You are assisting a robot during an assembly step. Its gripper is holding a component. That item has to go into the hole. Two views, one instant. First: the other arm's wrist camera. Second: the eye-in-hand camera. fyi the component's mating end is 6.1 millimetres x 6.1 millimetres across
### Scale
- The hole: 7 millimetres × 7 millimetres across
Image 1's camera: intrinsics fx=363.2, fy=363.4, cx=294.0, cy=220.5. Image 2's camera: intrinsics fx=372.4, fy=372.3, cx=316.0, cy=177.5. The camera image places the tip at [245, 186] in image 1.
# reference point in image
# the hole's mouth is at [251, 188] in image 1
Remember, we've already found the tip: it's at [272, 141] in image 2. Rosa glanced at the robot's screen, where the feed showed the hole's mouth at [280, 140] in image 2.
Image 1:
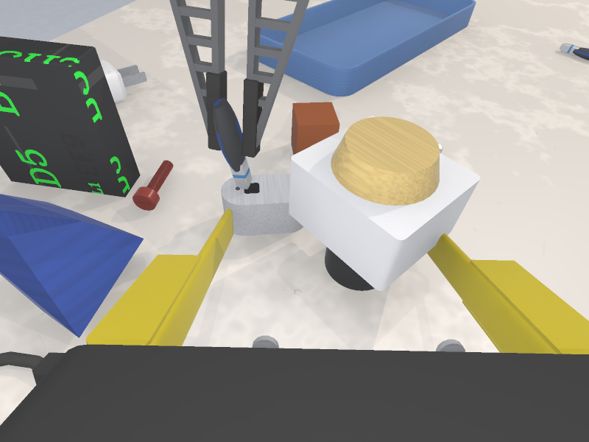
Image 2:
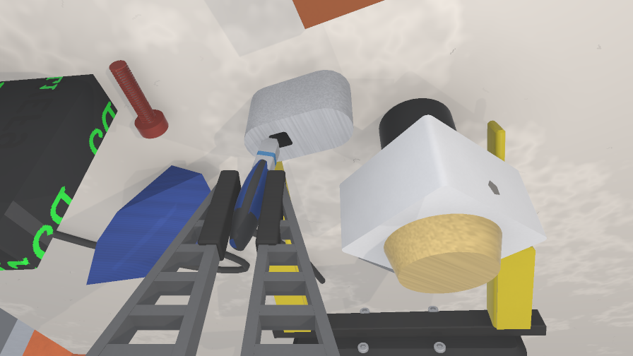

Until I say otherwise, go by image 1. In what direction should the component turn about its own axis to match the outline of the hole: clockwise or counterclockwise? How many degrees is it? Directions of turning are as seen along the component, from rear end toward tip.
Counterclockwise, 21°
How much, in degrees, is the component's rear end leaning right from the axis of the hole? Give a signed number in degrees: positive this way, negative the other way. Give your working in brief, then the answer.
Tip at [245, 186]
30 mm back along its center line: [228, 129]
If it were straight, that would be at [241, 129]
The difference has a component of 13.2 px left
At about 2.57 px/mm, that's 13.2 / 2.57 = 5.1 mm
Its rear end leans asin(5.1 / 30) = 10° that way, so its tip points right
=> -10
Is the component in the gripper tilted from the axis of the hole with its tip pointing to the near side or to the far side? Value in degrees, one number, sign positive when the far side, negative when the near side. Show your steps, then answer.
Tip at [245, 186]
30 mm back along its center line: [228, 129]
If it were straight, that would be at [241, 129]
The difference has a component of 1.7 px to the far side
At about 1.45 px/mm, that's 1.7 / 1.45 = 1.2 mm
Its rear end leans asin(1.2 / 30) = 2° that way, so its tip points to the near side
=> -2
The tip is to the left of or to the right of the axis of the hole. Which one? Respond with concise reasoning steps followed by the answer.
Tip at [245, 186], hole at [251, 188]
Gap along the axis ≈ 0.5 mm
Pushed straight in, it lands at [245, 187]
Its miss has a component of 6.0 px left
Scale that way ≈ 2.22 px/mm
Offset = 6.0 / 2.22 = 2.7 mm
=> Left
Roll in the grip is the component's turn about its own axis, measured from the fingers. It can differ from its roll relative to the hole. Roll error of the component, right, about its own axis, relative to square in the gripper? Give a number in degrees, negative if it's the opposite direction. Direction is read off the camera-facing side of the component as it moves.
0
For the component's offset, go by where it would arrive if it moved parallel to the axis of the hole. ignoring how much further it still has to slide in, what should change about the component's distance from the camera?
make it closer
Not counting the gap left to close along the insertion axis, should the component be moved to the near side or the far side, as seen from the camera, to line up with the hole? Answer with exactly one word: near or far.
near
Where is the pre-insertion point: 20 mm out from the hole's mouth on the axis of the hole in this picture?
[249, 152]
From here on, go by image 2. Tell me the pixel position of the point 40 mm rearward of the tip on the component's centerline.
[238, 241]
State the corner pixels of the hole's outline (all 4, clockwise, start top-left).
[267, 136], [285, 131], [293, 144], [276, 148]
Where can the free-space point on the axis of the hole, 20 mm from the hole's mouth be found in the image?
[276, 184]
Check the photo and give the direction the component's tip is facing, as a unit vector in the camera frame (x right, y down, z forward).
[0.18, -0.79, 0.59]
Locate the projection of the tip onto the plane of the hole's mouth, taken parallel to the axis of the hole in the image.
[272, 140]
